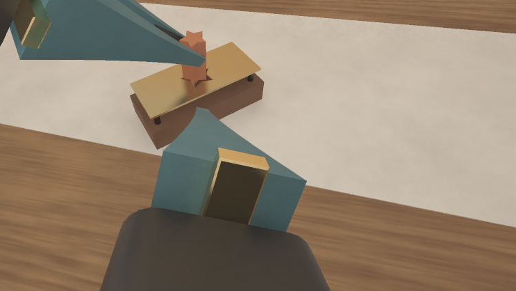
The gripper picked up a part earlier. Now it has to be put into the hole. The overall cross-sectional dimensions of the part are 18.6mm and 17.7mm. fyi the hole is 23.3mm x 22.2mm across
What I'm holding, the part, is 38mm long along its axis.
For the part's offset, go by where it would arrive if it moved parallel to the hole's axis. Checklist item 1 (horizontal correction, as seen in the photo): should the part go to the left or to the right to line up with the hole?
Right

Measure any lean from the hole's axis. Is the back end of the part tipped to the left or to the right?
right

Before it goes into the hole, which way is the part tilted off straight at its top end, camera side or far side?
Camera side

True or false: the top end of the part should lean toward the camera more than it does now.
False

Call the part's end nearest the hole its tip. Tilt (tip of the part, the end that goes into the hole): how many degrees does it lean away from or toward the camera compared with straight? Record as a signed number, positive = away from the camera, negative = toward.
4°
